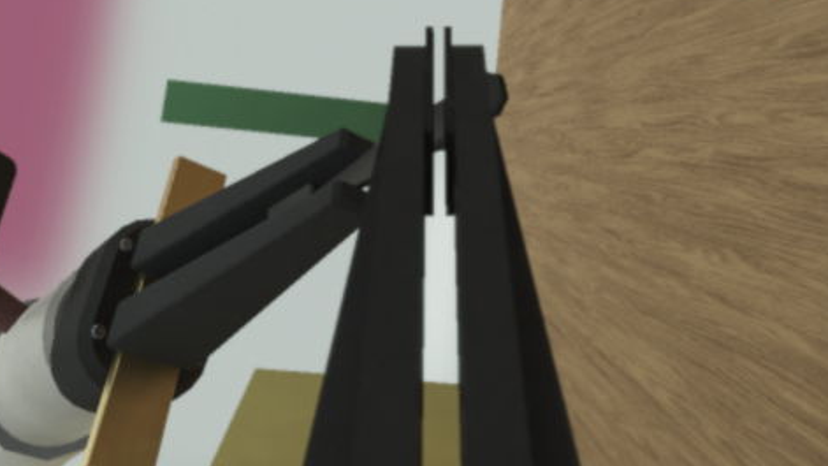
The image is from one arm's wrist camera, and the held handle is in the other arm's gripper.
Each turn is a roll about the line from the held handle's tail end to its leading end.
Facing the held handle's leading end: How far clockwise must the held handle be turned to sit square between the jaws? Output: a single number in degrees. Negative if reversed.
15
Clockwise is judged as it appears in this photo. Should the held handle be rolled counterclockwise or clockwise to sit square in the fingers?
Clockwise
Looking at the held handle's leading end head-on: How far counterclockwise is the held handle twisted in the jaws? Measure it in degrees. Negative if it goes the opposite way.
15
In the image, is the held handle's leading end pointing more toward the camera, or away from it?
Toward
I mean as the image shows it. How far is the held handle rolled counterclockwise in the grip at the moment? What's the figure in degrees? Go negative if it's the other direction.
15
